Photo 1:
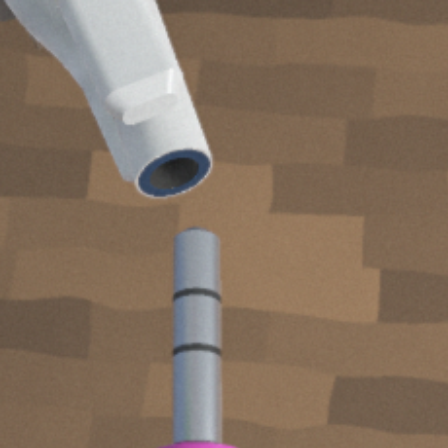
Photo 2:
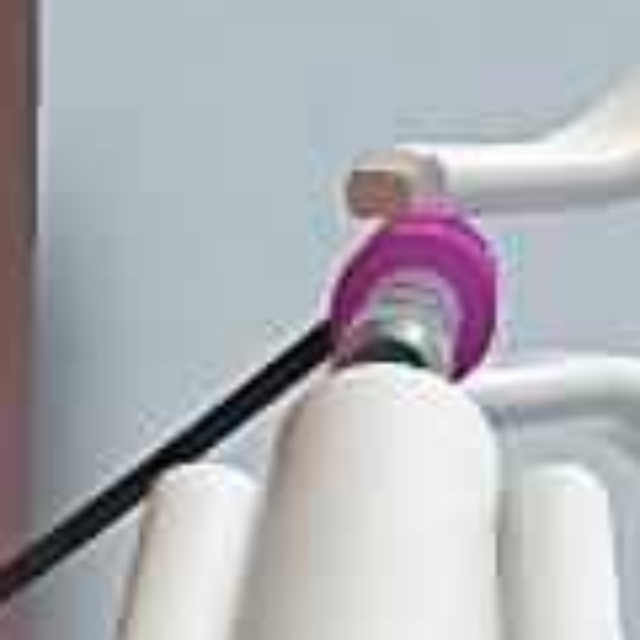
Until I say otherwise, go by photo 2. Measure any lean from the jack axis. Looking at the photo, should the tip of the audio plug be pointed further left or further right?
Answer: It should be pointed further right.
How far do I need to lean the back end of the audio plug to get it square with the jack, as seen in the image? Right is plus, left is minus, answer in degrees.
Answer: -2.5°
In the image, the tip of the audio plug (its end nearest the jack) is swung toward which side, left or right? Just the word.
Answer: left
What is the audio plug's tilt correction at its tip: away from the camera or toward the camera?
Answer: The tip needs 17.6° away from the camera.
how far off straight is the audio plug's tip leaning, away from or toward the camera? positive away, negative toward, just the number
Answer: -17.6°
